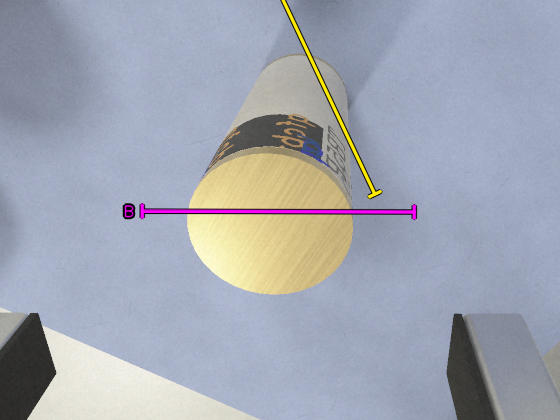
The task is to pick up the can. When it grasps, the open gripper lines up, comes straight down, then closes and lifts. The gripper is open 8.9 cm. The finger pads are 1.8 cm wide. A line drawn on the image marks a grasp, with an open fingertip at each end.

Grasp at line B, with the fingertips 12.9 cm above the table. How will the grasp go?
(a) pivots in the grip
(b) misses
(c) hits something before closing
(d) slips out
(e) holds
e
